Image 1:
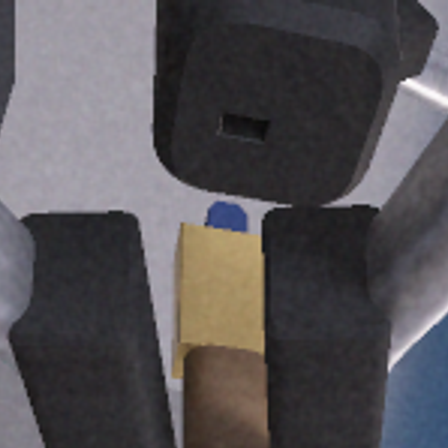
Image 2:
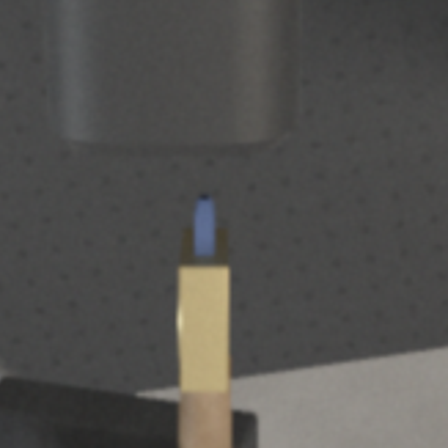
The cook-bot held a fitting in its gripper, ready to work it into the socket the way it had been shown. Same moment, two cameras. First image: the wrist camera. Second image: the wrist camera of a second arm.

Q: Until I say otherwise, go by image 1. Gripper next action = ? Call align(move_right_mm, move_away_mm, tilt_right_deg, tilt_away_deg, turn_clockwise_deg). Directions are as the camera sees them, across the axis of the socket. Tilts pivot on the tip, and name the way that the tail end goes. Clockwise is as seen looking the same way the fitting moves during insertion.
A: align(1.8, -0.9, 0, 0, 0)
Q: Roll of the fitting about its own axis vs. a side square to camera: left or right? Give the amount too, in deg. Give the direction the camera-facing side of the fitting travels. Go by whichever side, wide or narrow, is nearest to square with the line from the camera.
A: 11° right
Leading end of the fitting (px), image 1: (226, 206)
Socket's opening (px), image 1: (243, 128)
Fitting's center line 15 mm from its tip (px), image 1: (227, 323)
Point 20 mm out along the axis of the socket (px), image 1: (245, 278)
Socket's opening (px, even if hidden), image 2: (191, 113)
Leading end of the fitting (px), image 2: (204, 197)
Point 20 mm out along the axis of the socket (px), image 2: (193, 291)
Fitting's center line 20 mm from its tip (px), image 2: (205, 365)
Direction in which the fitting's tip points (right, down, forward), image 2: [0.00, -0.97, -0.25]
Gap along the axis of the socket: 10 mm
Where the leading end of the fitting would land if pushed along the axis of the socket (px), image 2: (204, 109)
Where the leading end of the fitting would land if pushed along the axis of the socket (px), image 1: (226, 135)
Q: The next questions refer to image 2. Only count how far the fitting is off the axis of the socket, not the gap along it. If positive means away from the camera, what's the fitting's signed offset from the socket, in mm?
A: +2 mm
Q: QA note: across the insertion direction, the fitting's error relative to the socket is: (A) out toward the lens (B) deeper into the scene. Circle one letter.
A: B
